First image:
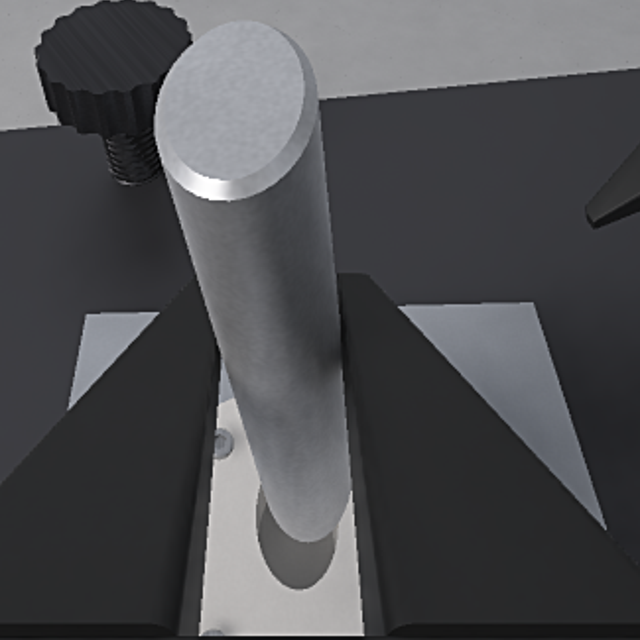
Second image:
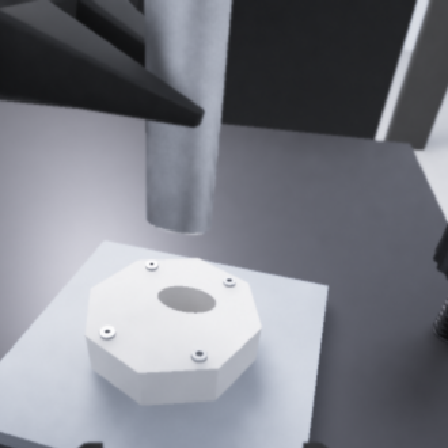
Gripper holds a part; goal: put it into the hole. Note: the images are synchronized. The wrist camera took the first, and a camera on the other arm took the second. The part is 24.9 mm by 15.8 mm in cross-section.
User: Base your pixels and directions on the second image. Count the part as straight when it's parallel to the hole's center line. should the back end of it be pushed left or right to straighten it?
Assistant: left
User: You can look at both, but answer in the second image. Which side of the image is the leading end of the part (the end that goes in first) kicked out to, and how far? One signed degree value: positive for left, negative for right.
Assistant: 2°
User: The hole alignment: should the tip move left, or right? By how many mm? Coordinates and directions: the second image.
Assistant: Right, 3.8 mm
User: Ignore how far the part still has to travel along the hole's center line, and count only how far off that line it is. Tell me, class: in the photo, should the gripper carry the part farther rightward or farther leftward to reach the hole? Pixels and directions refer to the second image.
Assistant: It should carry it farther rightward.
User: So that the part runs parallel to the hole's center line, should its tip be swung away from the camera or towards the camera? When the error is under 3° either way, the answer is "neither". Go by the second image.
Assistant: Away
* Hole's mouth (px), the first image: (296, 515)
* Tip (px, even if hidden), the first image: (307, 462)
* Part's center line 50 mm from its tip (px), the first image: (276, 303)
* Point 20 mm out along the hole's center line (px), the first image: (298, 476)
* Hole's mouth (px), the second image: (186, 299)
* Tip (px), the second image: (178, 225)
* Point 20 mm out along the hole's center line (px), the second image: (187, 260)
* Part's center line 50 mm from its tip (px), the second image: (184, 71)
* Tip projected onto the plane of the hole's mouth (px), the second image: (177, 298)
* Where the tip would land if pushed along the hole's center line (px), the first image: (303, 535)
